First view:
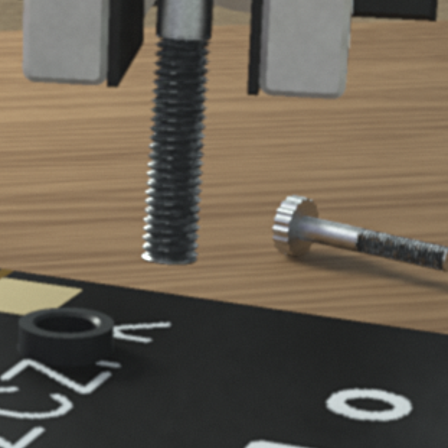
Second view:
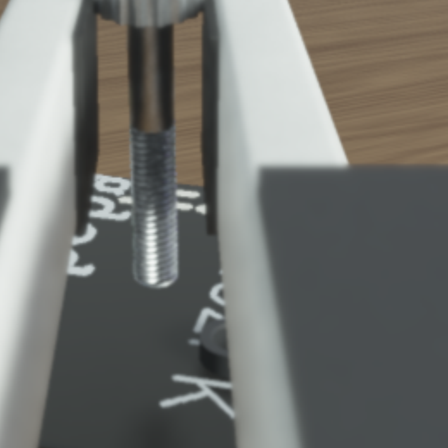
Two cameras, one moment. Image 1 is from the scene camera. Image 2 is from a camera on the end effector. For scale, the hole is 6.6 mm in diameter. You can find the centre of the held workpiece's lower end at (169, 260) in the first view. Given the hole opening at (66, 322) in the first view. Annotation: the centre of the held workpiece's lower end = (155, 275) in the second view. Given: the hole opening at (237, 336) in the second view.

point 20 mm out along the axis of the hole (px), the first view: (70, 139)
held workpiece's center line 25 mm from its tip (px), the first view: (184, 20)
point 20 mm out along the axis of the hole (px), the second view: (239, 200)
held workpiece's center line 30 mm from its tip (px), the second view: (151, 74)
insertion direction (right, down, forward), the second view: [0.00, 0.96, 0.28]
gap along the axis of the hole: 8.1 mm
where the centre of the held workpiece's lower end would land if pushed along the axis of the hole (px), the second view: (155, 329)
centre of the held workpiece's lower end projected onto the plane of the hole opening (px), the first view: (167, 334)
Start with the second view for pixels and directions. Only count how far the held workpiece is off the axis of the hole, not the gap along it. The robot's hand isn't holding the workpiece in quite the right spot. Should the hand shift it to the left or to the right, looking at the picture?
It should shift it to the right.
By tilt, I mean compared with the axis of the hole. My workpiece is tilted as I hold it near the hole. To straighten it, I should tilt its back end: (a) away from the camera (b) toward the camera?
a
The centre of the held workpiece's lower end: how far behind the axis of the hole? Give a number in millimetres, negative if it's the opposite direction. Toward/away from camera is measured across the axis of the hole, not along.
1.4
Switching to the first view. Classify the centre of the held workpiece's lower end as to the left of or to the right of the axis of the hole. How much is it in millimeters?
right, 10.7 mm
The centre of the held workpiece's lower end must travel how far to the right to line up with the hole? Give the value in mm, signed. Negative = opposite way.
-10.7
